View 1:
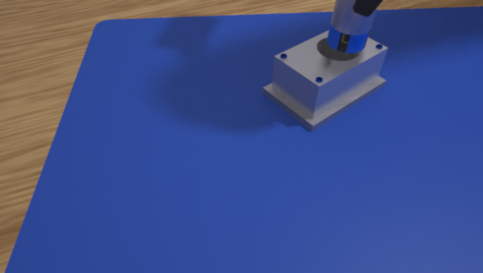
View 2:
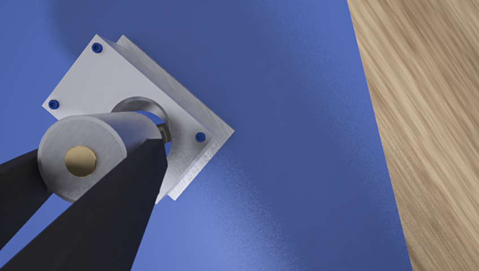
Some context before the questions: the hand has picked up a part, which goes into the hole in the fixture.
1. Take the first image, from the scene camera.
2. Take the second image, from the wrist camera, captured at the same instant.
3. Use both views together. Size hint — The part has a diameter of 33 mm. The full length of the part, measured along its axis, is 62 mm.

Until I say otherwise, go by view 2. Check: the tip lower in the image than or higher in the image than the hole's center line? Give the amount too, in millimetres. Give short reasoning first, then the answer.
Tip at (142, 140), hole at (138, 129)
Gap along the axis ≈ 4.0 mm
Pushed straight in, it lands at (144, 139)
Its miss has a component of 11.0 px toward the bottom of the picture
Scale that way ≈ 1.78 px/mm
Offset = 11.0 / 1.78 = 6.2 mm
Answer: 6.2 mm lower

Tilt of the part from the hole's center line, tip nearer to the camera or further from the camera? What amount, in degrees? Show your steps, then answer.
If it were straight, the part would be seen about 22° from end-on
It's seen about 21° from end-on
Its rear end leans 22 - 21 = 1° nearer to the camera, so its tip points further from the camera
Answer: 1° further

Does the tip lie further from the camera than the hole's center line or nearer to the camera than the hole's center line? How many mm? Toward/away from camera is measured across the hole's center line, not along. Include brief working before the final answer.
View 2: tip at (142, 140), hole at (138, 129)
View 1: tip at (345, 43), hole at (338, 48)
Let g be the gap along the axis, d the offset away from view 2's camera, and s the offset downward in view 2
s ≈ 6.2 mm
In view 2 it looks -0.7 mm out along the axis: 0.38 g + 0.92 d - 0.04 s = -0.7
In view 1 it looks 5.5 mm out along the axis: 0.85 g - 0.51 d + 0.16 s = 5.5
Solving: g = 4.0 mm, d = -2.1 mm
Answer: 2.1 mm nearer

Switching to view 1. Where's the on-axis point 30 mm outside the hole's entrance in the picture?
(345, 16)

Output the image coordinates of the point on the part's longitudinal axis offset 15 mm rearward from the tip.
(350, 27)

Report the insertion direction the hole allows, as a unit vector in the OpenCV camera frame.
[0.00, 0.69, 0.72]

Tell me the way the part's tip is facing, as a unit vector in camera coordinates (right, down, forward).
[-0.04, 0.71, 0.70]

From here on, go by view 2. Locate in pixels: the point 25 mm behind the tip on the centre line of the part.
(123, 147)

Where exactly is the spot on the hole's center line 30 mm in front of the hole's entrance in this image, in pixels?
(113, 133)

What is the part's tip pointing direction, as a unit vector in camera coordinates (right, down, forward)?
[0.03, -0.12, 0.99]

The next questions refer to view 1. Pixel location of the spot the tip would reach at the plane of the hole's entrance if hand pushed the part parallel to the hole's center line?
(344, 46)
